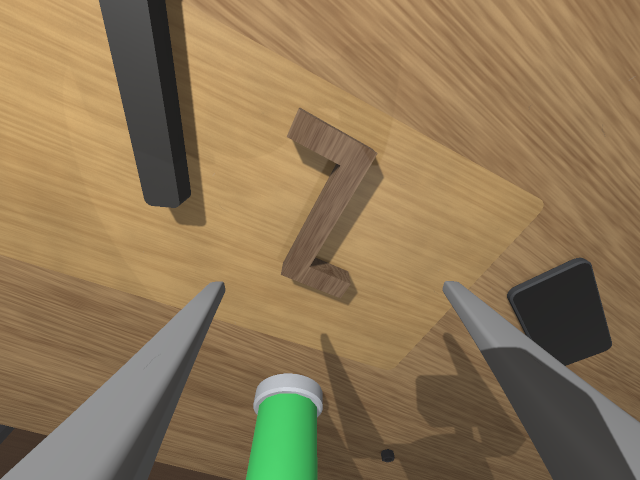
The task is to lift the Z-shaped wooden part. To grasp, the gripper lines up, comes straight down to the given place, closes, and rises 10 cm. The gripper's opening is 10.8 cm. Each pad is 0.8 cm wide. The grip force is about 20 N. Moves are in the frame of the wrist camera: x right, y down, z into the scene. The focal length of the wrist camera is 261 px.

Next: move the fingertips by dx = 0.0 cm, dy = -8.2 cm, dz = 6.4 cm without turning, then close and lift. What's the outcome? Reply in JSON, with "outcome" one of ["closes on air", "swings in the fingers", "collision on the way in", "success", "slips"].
{"outcome": "success"}

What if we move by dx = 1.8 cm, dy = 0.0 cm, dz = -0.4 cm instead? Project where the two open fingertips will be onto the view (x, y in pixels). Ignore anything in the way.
(260, 287) and (485, 287)

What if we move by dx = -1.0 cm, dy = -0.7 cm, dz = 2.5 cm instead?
(223, 267) and (406, 266)

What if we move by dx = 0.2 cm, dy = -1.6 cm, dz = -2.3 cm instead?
(209, 257) and (475, 257)

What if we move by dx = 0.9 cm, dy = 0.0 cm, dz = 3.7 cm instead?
(260, 276) and (429, 276)
